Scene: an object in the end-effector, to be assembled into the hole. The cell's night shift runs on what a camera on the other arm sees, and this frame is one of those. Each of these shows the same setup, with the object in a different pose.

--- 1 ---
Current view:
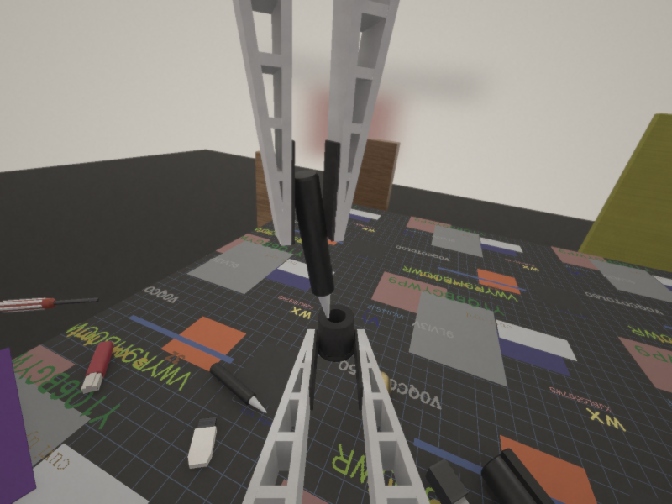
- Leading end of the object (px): (327, 317)
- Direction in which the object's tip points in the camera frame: [0.10, 0.83, 0.55]

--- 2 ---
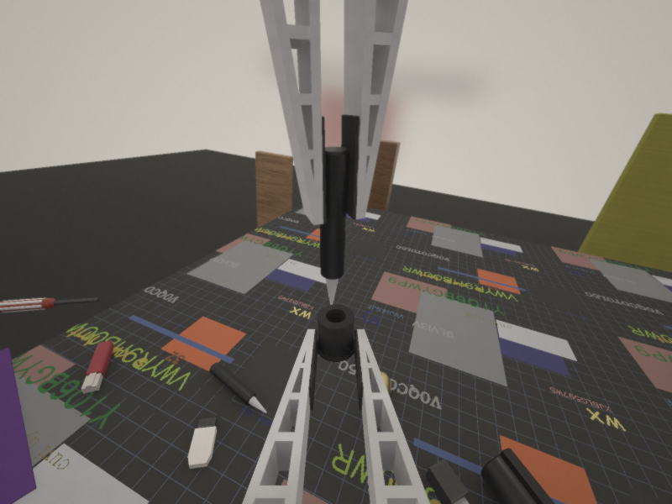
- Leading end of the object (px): (331, 303)
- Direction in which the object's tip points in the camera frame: [-0.02, 0.85, 0.52]

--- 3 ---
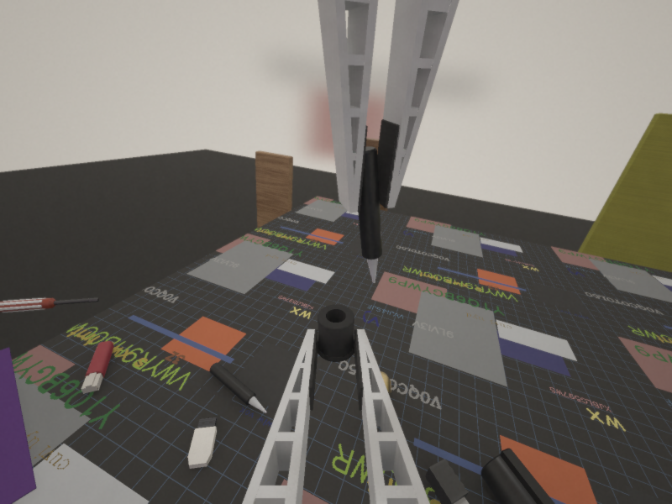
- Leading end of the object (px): (374, 282)
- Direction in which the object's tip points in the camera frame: [0.12, 0.86, 0.50]

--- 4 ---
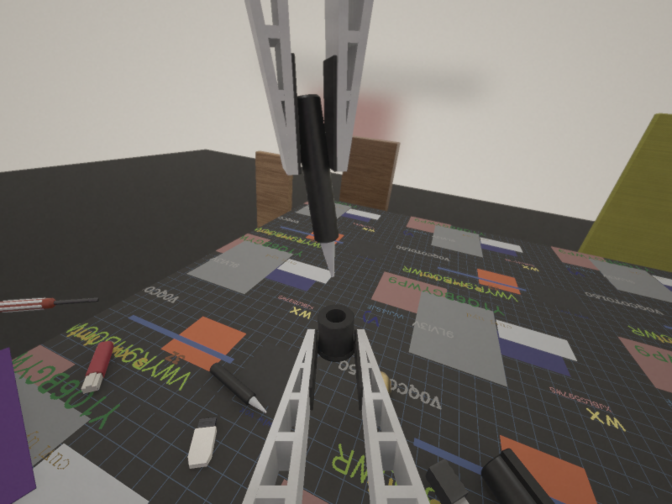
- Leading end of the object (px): (332, 276)
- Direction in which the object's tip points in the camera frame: [0.13, 0.91, 0.38]

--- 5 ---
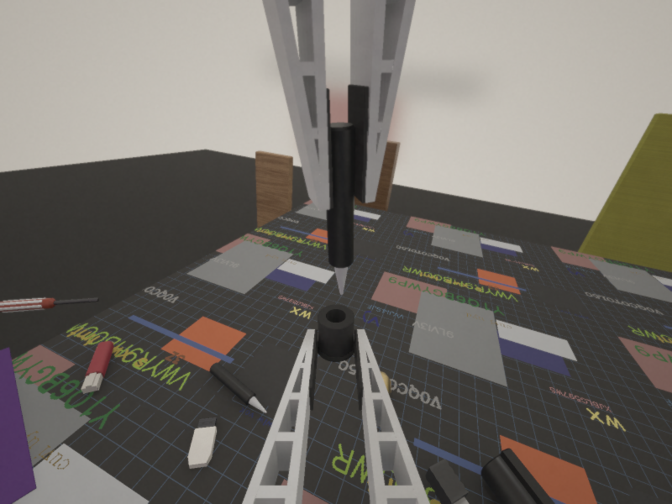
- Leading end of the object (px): (341, 293)
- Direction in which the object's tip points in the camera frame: [0.02, 0.83, 0.55]

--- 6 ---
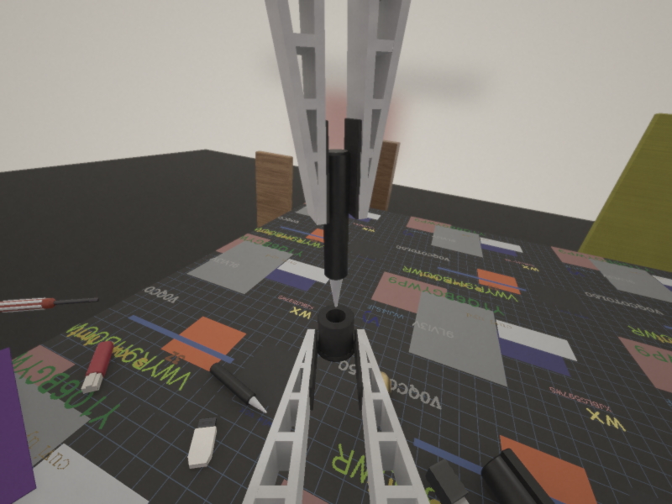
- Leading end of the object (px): (336, 306)
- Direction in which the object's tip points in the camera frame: [0.00, 0.88, 0.47]

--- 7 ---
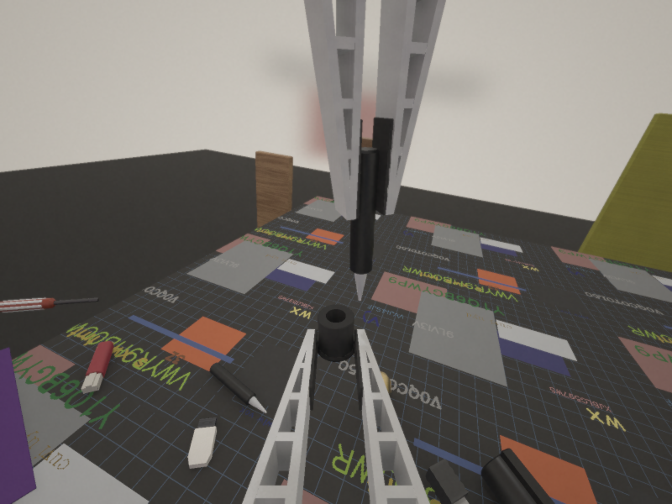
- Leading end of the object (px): (359, 299)
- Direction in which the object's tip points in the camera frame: [0.01, 0.88, 0.47]

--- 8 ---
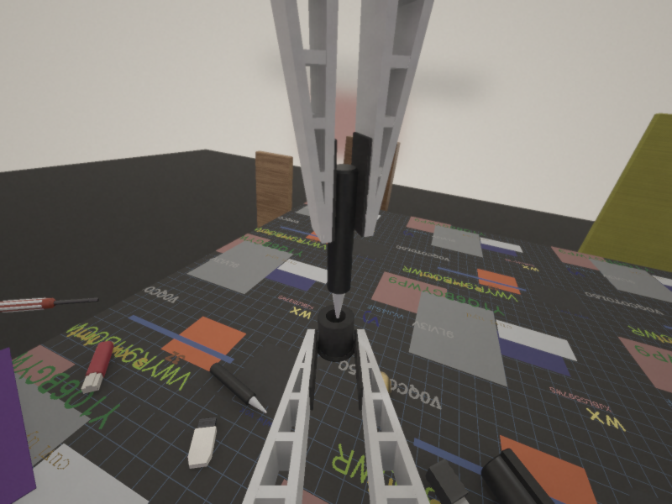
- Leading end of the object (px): (337, 317)
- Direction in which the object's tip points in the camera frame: [-0.03, 0.85, 0.52]
